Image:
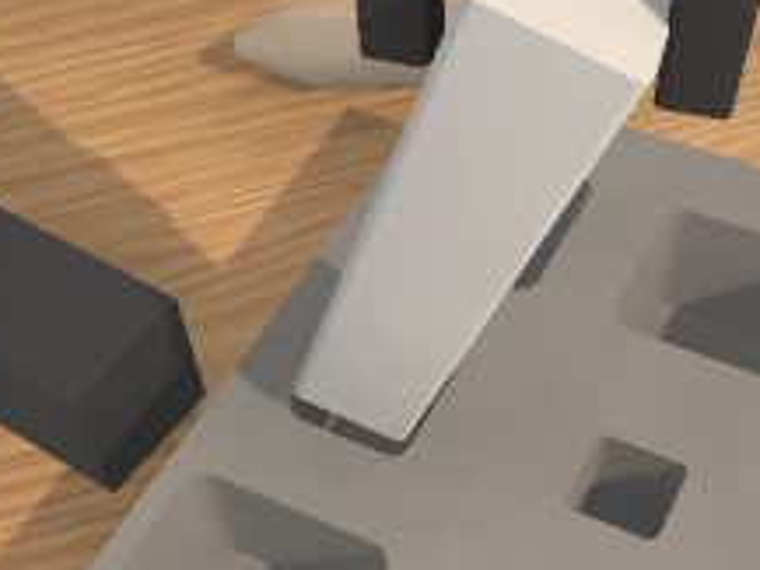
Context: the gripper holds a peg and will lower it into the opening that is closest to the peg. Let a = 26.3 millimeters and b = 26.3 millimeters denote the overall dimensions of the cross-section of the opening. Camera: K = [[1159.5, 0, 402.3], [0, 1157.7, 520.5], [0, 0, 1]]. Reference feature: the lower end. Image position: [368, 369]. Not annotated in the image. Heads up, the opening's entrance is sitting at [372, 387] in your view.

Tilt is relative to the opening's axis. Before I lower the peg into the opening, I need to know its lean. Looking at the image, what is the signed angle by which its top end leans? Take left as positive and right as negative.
-17°
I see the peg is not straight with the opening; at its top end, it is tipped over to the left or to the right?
It is tipped to the right.
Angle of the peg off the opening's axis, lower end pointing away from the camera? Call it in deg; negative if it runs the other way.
+13
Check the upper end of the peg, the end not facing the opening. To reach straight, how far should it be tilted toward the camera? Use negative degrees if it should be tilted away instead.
-13°
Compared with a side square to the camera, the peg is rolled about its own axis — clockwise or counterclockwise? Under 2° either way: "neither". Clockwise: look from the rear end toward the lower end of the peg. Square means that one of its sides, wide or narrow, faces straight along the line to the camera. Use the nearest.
Counterclockwise
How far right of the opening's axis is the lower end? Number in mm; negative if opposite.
-0.4
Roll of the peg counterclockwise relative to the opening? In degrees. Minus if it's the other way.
+9
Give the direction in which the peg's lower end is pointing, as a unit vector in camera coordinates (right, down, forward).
[-0.27, 0.33, 0.90]
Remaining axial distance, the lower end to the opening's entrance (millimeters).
6.3 mm
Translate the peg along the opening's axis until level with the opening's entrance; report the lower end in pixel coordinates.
[370, 389]
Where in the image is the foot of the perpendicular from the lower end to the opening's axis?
[370, 367]
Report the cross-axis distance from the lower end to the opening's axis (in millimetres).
0.7 mm
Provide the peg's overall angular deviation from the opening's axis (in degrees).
21°
